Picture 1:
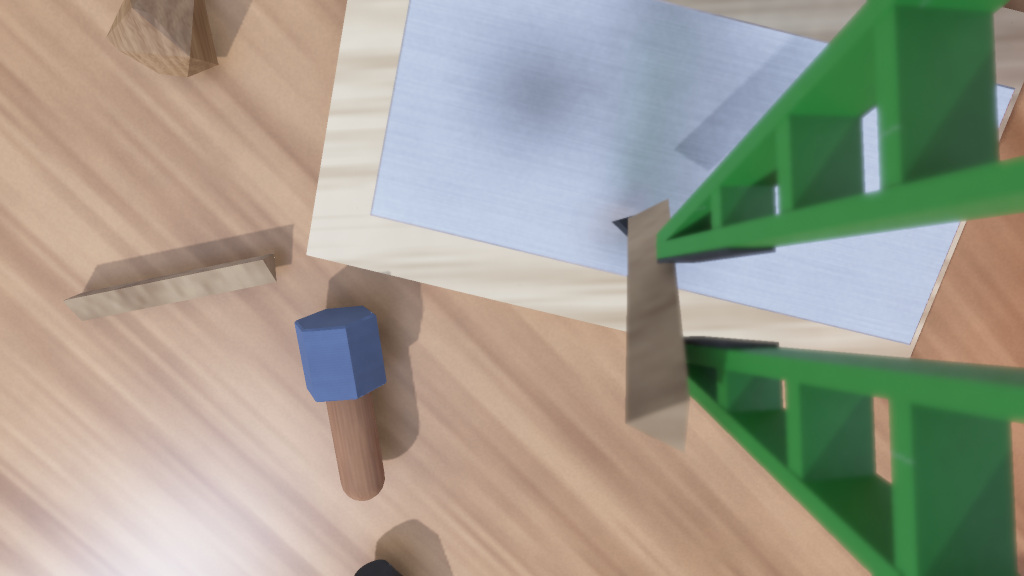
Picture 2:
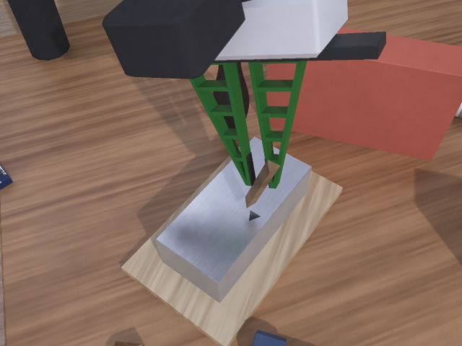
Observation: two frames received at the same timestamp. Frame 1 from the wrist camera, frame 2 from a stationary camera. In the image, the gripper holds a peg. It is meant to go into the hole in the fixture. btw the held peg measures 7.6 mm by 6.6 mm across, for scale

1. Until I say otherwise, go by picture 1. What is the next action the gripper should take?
Tilt the peg's rear end 6° right and 16° up in the image, pivoting on its tip. Twist it 15° clockwise, as seen from its rear end. Shift the peg 1.4 mm left and 3.5 mm down in the image. Then slide it straight in.
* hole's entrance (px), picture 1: [636, 227]
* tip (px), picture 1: [653, 218]
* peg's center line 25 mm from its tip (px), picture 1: [658, 295]
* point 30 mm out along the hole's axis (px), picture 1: [662, 263]
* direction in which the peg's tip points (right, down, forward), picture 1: [0.14, -0.52, 0.84]
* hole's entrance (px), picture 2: [253, 215]
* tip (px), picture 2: [249, 202]
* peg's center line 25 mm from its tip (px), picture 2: [259, 186]
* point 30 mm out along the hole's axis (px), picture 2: [254, 188]
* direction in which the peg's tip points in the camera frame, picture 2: [-0.20, 0.43, 0.88]
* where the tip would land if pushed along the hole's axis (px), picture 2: [248, 212]
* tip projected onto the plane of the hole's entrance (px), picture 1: [644, 209]
